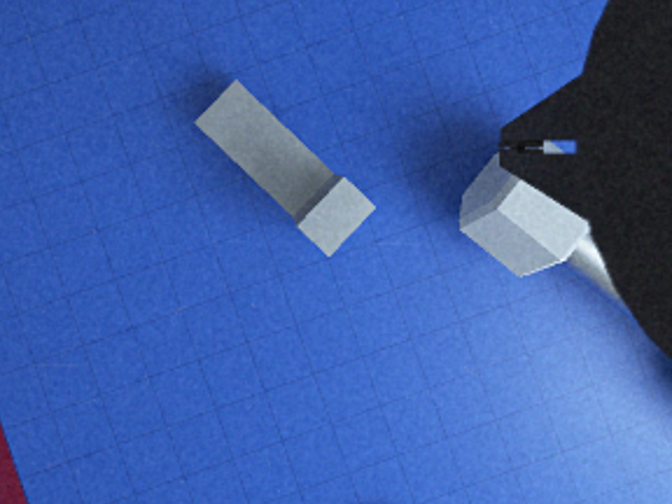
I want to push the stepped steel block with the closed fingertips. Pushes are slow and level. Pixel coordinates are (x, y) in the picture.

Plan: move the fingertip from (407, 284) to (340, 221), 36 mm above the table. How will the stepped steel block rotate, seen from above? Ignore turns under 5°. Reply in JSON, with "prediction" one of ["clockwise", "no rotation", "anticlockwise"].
{"prediction": "no rotation"}
